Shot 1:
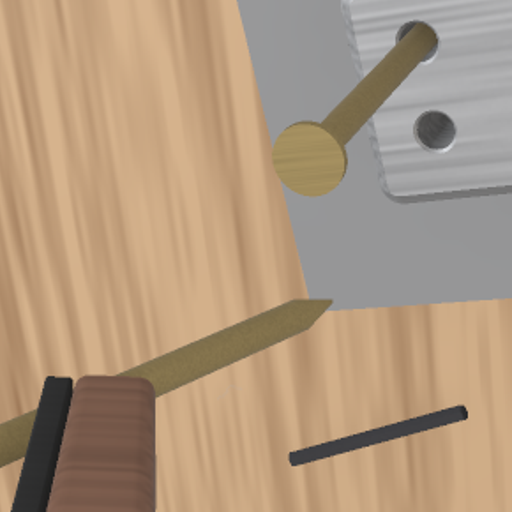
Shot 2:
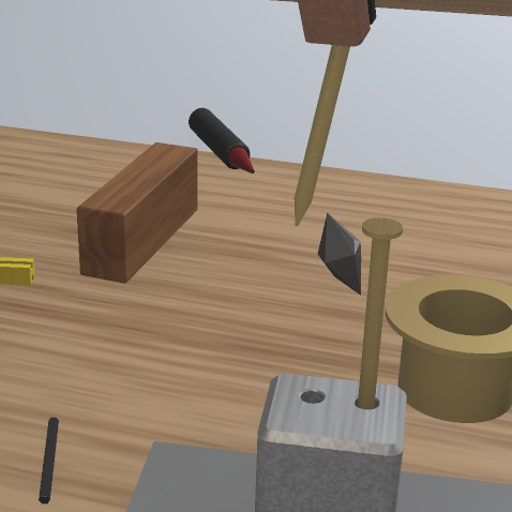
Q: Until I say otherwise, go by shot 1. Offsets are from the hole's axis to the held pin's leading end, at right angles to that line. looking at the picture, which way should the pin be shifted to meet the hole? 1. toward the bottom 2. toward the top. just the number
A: 2
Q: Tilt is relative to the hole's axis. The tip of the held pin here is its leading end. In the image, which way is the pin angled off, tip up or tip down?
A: Tip down
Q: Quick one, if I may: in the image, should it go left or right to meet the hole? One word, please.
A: right
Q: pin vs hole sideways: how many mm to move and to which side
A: 0.8 mm, right
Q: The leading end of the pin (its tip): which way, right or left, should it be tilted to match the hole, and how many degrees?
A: Left, 20°
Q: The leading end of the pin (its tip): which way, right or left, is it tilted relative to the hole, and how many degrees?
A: Right, 20°
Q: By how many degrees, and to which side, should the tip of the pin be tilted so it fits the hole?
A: 20° to the left
